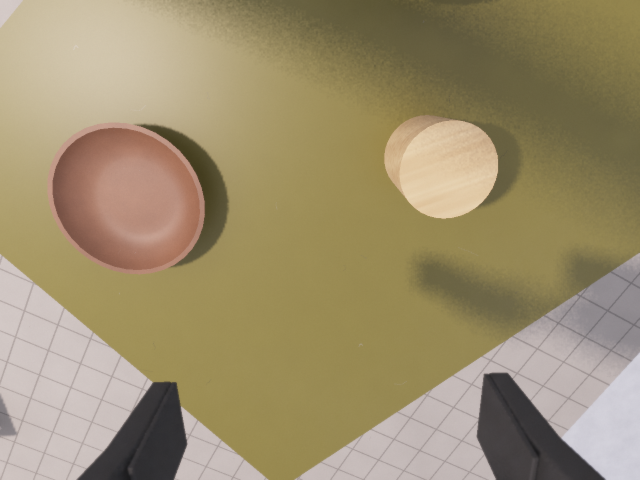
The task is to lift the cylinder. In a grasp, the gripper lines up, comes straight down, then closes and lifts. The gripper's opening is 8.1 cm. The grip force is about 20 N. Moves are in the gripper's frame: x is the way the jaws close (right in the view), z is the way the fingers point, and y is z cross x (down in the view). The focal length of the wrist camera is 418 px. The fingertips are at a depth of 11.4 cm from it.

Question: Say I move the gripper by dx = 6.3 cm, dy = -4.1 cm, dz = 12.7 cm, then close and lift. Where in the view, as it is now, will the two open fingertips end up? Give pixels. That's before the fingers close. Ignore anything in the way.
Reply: [364, 172] and [519, 167]

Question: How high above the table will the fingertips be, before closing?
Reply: 4.9 cm

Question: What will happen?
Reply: It's held firmly, and lifts cleanly.
